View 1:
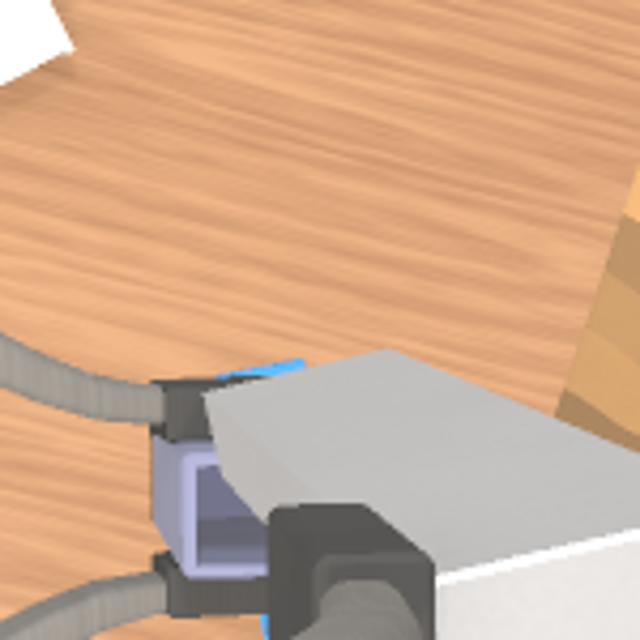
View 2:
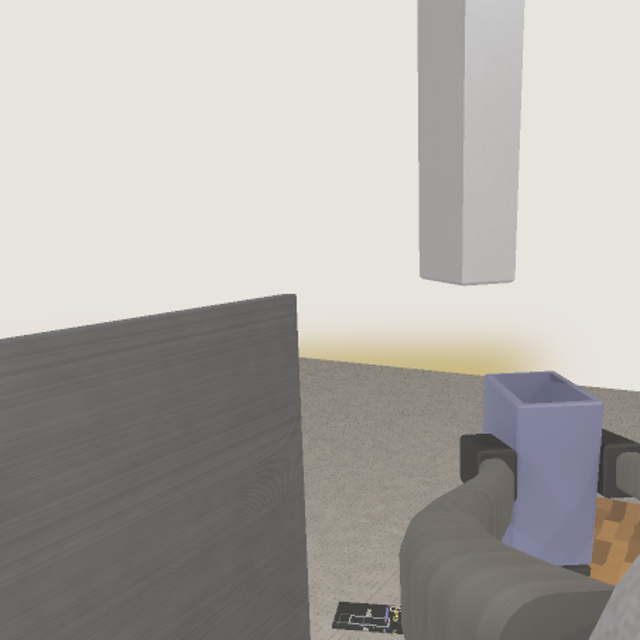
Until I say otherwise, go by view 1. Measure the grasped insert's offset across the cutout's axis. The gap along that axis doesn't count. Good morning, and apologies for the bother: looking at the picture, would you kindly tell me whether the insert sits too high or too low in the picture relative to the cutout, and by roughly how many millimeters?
Too high, by 16 mm
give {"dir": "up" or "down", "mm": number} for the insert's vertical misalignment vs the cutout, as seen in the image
{"dir": "up", "mm": 16}
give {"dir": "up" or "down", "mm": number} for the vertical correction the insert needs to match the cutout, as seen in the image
{"dir": "down", "mm": 16}
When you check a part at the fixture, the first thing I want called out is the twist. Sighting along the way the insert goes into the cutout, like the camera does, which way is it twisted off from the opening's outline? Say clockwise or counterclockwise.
counterclockwise
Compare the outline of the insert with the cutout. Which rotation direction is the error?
Counterclockwise
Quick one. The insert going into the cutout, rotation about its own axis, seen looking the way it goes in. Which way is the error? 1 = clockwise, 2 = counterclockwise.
2
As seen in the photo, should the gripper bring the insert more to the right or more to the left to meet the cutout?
It should bring it more to the right.
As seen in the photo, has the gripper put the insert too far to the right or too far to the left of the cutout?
It has put it too far to the left.
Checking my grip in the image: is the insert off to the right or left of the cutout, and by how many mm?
Left, 3 mm
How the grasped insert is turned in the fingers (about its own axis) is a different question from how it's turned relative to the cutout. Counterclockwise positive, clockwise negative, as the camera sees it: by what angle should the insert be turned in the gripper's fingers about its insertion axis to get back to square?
-12°
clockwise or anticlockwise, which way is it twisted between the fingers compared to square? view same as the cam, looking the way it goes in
anticlockwise
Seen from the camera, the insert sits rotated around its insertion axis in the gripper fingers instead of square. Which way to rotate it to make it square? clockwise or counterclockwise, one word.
clockwise
